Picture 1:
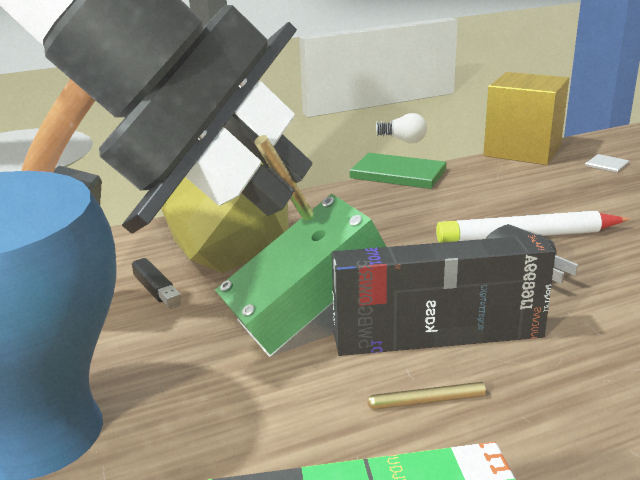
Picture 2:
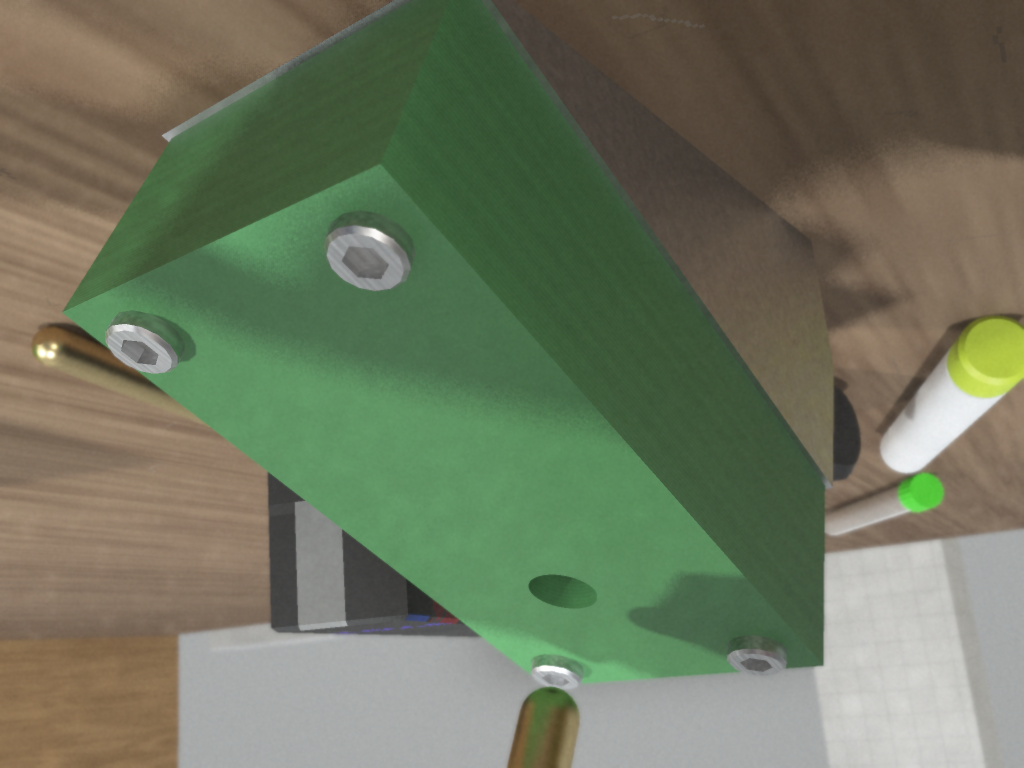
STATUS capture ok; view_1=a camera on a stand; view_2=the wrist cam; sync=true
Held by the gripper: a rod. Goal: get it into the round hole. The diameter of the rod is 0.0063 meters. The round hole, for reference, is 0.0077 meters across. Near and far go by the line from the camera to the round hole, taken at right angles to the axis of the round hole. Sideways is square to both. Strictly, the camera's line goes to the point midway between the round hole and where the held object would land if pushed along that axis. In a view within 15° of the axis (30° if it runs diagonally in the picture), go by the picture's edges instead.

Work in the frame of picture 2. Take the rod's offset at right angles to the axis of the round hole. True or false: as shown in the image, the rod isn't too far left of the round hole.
True
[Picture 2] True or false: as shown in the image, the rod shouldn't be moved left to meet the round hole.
False
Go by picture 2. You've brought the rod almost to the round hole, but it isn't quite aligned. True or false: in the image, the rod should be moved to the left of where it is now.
True
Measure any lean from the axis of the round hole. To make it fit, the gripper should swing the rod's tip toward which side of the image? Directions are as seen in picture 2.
Left
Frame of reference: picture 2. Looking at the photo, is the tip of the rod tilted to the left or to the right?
To the right.
